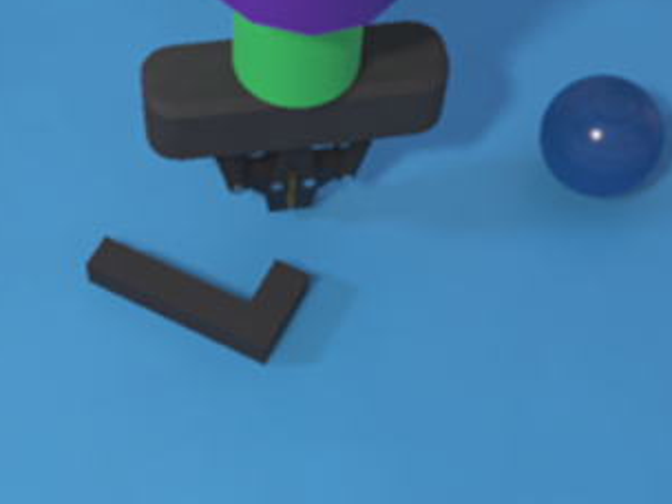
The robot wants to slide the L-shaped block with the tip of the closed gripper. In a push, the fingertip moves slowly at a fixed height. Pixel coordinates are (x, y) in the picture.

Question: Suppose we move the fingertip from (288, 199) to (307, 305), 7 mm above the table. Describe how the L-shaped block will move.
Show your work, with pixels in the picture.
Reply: In the picture, it goes mostly down.
The center of mass is at (204, 299).
The push's line passes right of the center of mass.
Pushing down, right of the center of mass, turns it clockwise.
Answer: It slides, and turns clockwise by about 30° (seen from above).
